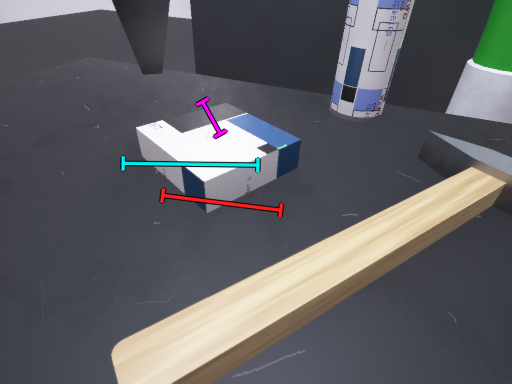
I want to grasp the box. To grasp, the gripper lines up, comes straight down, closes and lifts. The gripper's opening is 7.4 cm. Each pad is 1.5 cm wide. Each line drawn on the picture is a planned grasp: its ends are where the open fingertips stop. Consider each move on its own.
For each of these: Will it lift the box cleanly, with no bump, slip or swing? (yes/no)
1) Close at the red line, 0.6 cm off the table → no
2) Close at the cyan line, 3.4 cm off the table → no
